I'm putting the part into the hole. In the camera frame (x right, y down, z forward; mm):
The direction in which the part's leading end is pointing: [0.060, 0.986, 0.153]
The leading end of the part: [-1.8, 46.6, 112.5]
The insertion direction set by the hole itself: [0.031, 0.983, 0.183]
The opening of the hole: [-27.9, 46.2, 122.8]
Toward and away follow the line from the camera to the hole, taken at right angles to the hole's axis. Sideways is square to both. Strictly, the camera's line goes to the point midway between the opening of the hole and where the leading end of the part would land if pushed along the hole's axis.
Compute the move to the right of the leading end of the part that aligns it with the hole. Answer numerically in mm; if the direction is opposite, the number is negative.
-24
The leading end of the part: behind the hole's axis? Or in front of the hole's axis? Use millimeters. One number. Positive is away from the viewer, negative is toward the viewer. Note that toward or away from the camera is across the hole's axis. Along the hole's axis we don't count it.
-14
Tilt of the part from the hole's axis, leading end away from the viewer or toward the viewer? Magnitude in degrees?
toward, 2°
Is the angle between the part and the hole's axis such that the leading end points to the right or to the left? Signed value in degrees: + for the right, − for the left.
+1
